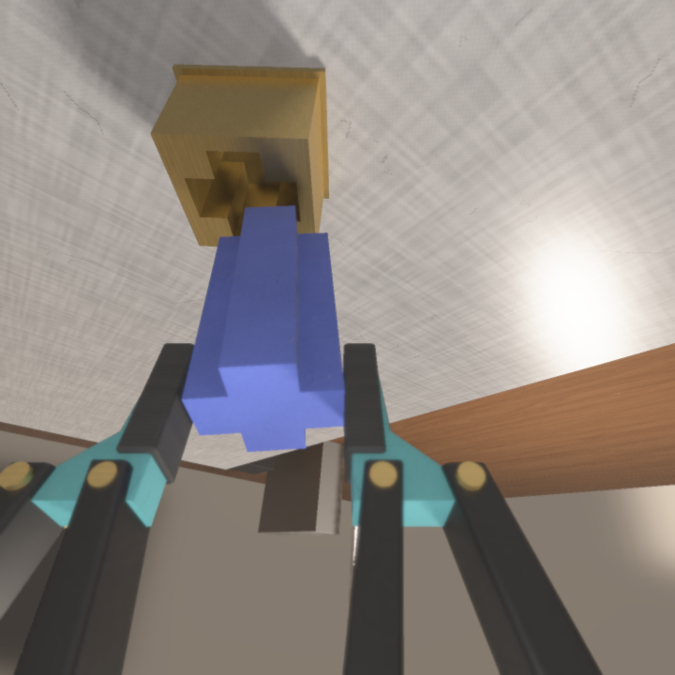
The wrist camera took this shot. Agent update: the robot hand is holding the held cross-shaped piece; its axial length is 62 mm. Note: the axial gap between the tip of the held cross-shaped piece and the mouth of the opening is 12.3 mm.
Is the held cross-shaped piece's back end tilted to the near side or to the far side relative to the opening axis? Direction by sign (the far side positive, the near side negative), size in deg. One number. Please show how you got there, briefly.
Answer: If it were straight, the held cross-shaped piece would be seen about 49° from end-on
It's seen about 35° from end-on
Its back end leans 49 - 35 = 14° to the near side, so its leading end points to the far side
Answer: -14

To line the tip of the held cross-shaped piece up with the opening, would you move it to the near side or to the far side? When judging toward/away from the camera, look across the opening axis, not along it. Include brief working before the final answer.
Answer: Leading end at (276, 254), opening at (245, 200)
Gap along the axis ≈ 12.3 mm
Pushed straight in, it lands at (281, 227)
Its miss has a component of 15.5 px to the far side
Scale that way ≈ 2.19 px/mm
Offset = 15.5 / 2.19 = 7.1 mm
Answer: Near side

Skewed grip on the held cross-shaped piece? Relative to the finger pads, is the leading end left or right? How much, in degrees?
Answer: 4° left

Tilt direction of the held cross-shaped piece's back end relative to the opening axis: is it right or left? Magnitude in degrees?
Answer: 4° right
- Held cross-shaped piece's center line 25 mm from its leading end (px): (274, 304)
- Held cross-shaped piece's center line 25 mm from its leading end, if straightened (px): (264, 317)
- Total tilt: 15°
